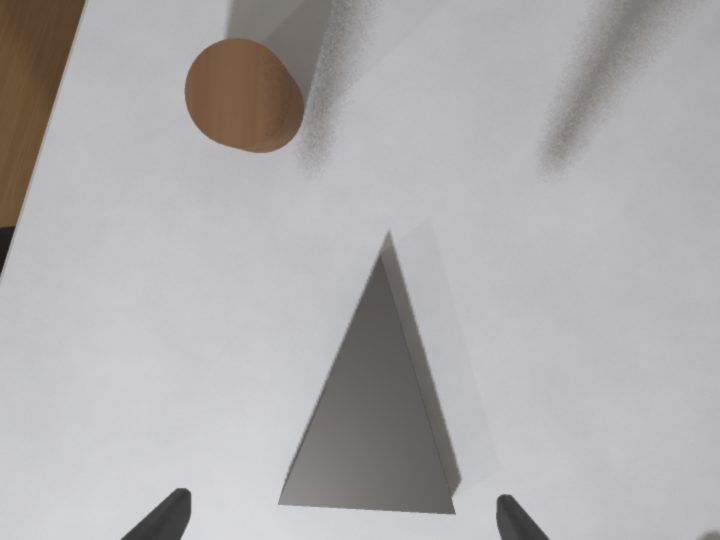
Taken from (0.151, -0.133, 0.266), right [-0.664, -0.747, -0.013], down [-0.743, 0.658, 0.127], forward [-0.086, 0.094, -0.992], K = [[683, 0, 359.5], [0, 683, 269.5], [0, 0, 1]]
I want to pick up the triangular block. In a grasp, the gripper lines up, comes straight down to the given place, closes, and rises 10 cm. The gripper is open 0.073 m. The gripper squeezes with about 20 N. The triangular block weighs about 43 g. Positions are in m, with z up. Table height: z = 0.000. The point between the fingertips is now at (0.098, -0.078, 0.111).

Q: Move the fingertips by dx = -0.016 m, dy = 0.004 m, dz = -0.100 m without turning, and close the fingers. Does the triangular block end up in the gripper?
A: Yes

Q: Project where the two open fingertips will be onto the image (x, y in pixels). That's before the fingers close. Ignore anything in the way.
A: (279, 418) and (468, 421)

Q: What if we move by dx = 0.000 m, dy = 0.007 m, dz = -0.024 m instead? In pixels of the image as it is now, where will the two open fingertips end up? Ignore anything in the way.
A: (194, 477) and (459, 483)

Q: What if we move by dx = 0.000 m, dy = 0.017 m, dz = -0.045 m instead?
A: (189, 469) and (426, 473)

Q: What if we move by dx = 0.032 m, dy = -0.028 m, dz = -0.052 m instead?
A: (228, 292) and (466, 296)

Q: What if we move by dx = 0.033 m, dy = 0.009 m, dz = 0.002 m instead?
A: (67, 430) and (379, 436)

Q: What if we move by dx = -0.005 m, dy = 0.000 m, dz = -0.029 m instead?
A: (230, 468) and (489, 473)
